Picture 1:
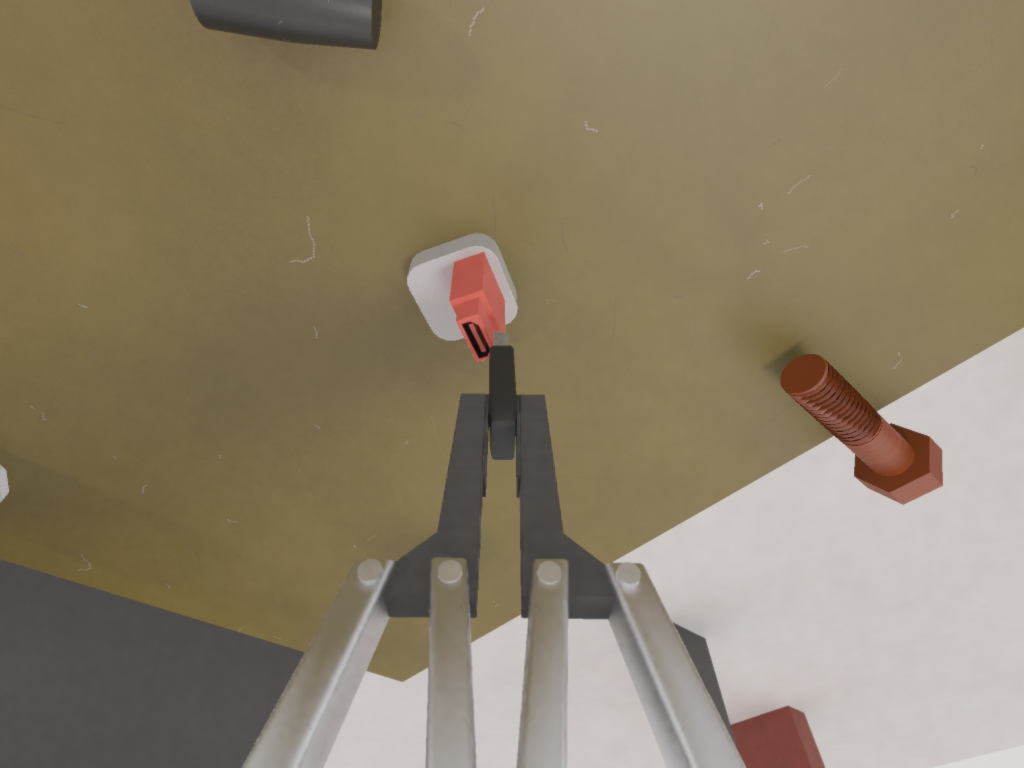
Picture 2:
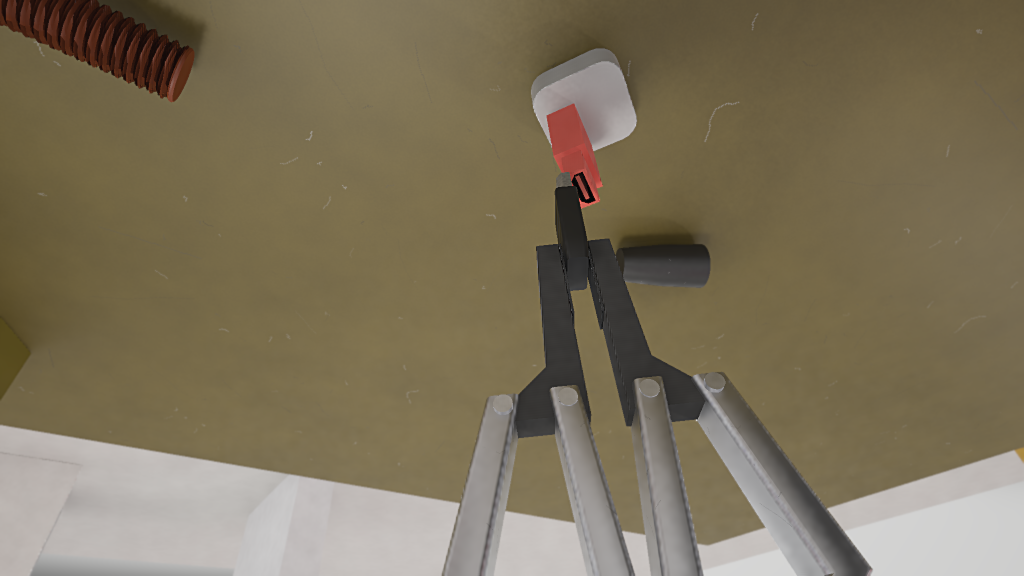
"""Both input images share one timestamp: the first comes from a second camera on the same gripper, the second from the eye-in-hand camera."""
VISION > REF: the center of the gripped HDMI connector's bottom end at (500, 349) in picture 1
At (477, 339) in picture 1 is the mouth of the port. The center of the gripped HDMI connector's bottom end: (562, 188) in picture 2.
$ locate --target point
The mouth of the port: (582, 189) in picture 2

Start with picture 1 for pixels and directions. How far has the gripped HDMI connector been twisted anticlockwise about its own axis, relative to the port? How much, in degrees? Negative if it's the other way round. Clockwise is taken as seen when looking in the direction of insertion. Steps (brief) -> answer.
Across its tip, its midline runs from (493, 349) to (508, 349)
Matched to the port, that would run from (494, 351) to (507, 347)
So it's rolled about 21° clockwise
Answer: -21
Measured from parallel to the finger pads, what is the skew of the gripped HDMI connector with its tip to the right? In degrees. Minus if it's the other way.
-2
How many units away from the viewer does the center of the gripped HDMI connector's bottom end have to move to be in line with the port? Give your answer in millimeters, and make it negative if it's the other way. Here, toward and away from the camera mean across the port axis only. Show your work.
Picture 1: tip at (500, 349), port at (477, 339)
Picture 2: tip at (562, 188), port at (582, 189)
Let g be the gap along the axis, d the offset away from picture 1's camera, and s the offset to the right in picture 1
s ≈ 7.3 mm
In picture 1 it looks 2.7 mm out along the axis: 0.58 g + 0.81 d - 0.03 s = 2.7
In picture 2 it looks -1.9 mm out along the axis: 0.65 g - 0.75 d - 0.17 s = -1.9
Solving: g = 1.7 mm, d = 2.4 mm
Answer: -2.4
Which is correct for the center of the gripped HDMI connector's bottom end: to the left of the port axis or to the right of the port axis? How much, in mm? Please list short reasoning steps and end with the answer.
Tip at (500, 349), port at (477, 339)
Gap along the axis ≈ 1.7 mm
Pushed straight in, it lands at (500, 346)
Its miss has a component of 23.4 px to the right
Scale that way ≈ 3.2 px/mm
Offset = 23.4 / 3.2 = 7.3 mm
Answer: 7.3 mm right
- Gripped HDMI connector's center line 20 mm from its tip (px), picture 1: (501, 391)
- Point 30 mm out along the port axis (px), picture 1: (474, 404)
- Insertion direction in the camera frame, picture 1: [-0.02, -0.65, 0.76]
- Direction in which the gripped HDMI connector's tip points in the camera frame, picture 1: [-0.03, -0.65, 0.76]
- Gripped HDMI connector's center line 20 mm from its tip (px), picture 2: (569, 228)
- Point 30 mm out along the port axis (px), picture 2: (596, 250)
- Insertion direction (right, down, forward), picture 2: [-0.06, -0.76, 0.65]
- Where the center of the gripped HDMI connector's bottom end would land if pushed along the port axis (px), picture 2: (561, 185)
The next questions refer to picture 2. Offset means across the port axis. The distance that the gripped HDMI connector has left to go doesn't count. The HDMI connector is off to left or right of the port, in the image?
Left
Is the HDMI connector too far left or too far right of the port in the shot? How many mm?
Left, 6.7 mm
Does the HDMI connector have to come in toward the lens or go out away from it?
out
